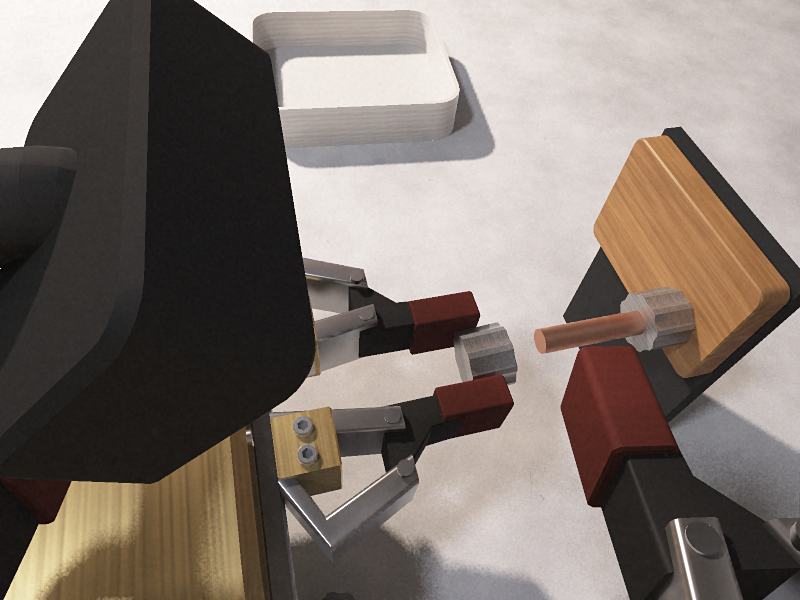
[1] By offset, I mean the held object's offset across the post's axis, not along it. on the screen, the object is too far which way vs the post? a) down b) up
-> a
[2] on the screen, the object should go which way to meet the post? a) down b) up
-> b
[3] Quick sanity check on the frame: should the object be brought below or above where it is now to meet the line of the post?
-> Above
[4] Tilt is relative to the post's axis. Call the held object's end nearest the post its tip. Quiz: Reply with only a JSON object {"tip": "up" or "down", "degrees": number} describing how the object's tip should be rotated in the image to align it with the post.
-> {"tip": "down", "degrees": 2}
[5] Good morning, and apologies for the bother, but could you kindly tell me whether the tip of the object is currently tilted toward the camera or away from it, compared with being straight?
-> Toward
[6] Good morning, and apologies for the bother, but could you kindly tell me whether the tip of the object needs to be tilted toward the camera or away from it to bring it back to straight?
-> Away
